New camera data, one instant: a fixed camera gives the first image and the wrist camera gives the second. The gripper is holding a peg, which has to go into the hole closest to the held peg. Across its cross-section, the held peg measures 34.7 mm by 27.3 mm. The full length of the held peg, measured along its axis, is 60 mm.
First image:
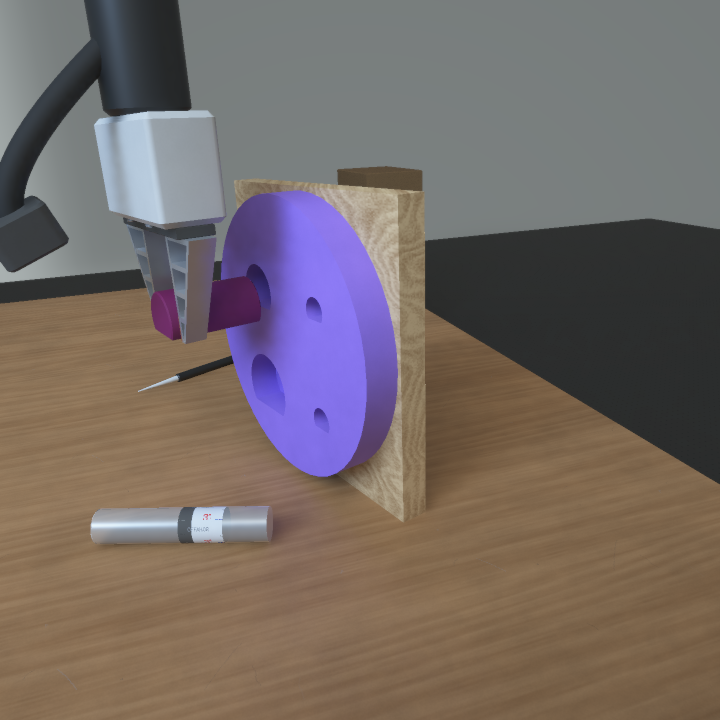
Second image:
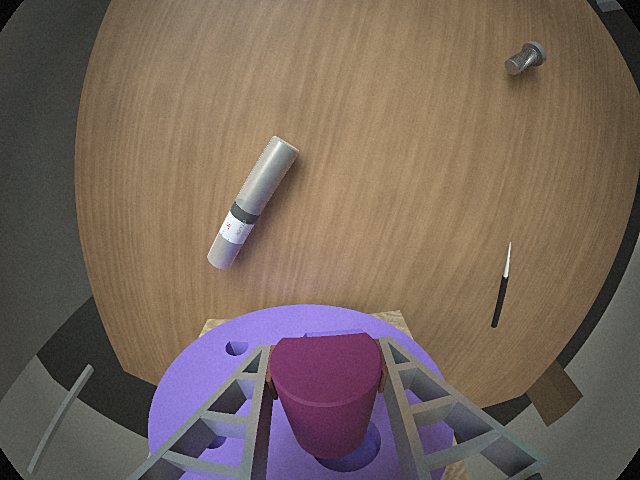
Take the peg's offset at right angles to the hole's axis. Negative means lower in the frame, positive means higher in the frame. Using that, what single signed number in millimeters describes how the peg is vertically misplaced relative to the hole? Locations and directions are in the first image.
-6.2 mm
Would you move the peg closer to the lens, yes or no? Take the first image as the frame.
No
